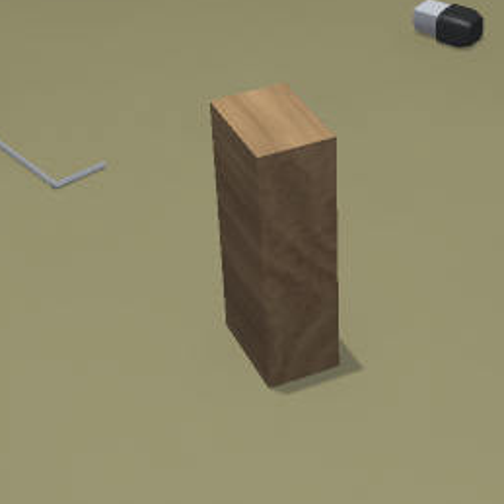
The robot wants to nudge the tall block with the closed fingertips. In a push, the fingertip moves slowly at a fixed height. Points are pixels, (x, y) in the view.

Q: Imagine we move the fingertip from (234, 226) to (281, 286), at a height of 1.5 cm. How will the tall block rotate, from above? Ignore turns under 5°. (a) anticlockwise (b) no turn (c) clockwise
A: c
